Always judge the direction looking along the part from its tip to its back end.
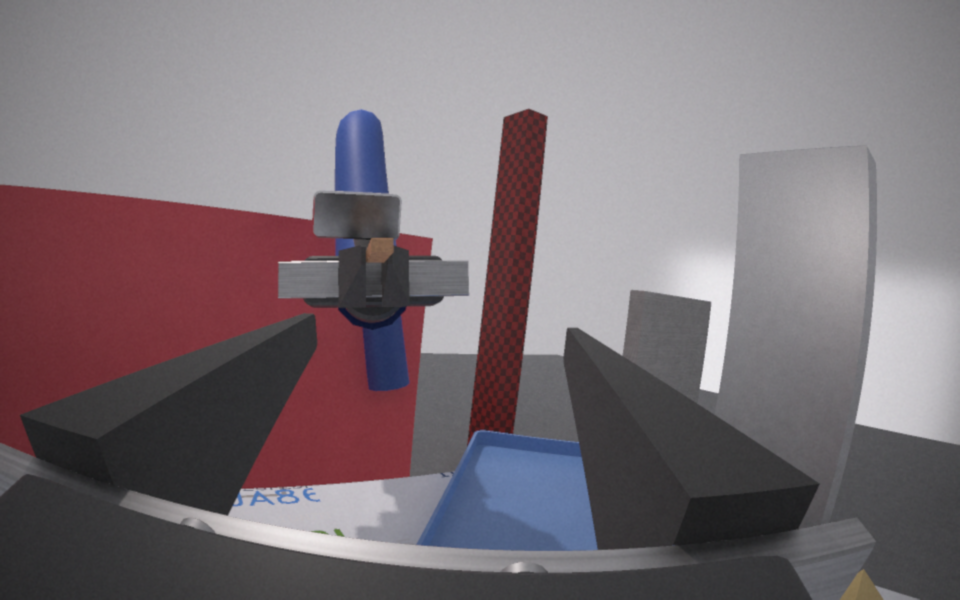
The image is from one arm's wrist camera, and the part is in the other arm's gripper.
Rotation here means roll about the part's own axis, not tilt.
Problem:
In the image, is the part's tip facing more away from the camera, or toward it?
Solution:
toward
